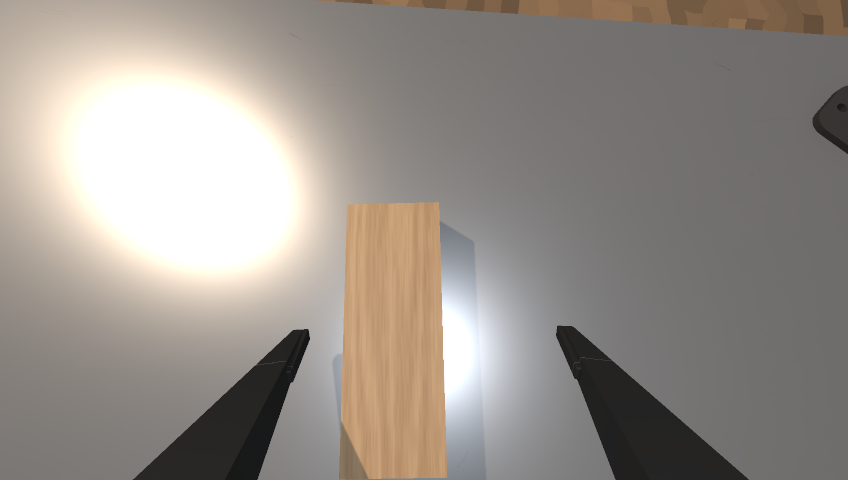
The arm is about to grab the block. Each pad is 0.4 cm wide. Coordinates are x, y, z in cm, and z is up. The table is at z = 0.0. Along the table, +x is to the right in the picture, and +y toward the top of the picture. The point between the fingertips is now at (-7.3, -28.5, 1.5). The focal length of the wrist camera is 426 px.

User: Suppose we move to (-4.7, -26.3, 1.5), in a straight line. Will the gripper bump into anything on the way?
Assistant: Yes
